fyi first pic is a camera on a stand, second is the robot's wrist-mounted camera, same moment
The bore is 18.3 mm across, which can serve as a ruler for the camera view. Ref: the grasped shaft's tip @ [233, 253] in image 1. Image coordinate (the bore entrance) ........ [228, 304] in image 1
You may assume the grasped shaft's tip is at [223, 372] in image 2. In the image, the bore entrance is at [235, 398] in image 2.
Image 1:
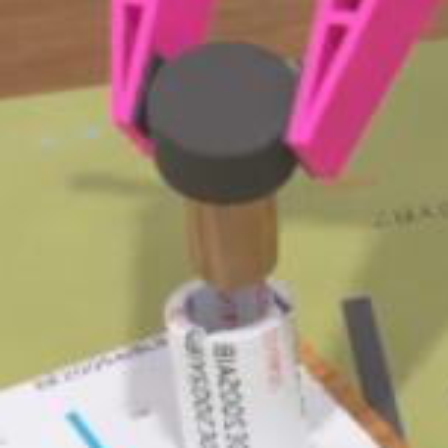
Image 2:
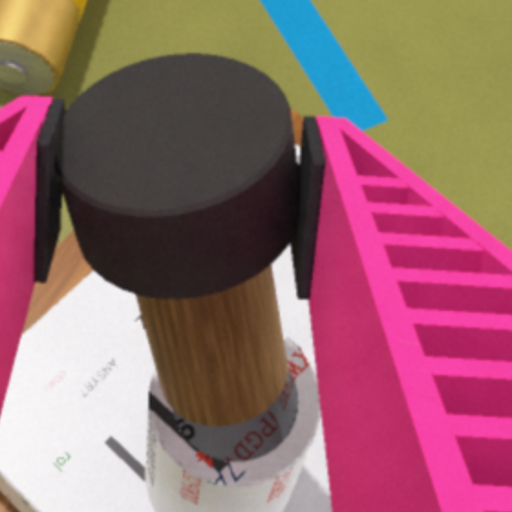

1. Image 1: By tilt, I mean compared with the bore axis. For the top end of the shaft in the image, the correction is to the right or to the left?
left

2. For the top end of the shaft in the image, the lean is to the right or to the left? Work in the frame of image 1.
right

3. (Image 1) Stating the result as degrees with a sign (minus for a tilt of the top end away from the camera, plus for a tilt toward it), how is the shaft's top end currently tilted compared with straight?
+21°

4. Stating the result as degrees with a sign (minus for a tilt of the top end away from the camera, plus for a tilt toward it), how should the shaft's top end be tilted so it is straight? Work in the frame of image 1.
-21°

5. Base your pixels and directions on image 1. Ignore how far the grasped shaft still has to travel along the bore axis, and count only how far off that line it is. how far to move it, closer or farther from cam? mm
farther, 0.8 mm

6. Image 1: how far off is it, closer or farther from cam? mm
closer, 0.8 mm
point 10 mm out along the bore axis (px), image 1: [222, 260]
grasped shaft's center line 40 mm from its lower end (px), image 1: [225, 113]
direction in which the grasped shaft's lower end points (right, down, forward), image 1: [0.02, 0.52, 0.85]
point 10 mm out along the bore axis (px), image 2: [240, 374]
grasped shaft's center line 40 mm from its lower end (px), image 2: [176, 157]
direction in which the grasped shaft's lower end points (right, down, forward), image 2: [0.13, 0.73, 0.67]
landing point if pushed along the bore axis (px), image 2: [218, 400]
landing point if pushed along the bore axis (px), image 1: [240, 304]

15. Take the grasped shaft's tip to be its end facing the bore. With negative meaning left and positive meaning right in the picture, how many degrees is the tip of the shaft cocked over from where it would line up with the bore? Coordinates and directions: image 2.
14°

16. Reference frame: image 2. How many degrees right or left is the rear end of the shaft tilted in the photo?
14° left.

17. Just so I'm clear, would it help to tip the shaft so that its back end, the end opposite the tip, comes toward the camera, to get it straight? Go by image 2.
Yes

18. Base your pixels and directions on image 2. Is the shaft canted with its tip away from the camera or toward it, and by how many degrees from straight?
Tip toward the camera, 15°

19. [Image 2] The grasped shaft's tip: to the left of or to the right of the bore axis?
left
